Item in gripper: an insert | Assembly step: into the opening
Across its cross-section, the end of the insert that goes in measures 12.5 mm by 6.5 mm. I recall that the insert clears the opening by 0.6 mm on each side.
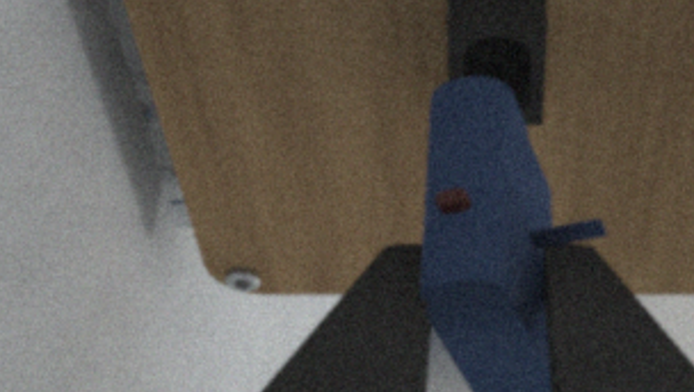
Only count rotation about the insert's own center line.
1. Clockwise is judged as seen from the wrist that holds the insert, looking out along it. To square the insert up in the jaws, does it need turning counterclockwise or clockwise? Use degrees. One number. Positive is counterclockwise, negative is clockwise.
-17
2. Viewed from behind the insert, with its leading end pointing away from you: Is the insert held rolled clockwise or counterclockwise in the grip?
Counterclockwise
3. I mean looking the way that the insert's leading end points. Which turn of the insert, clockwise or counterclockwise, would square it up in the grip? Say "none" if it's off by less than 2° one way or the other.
Clockwise
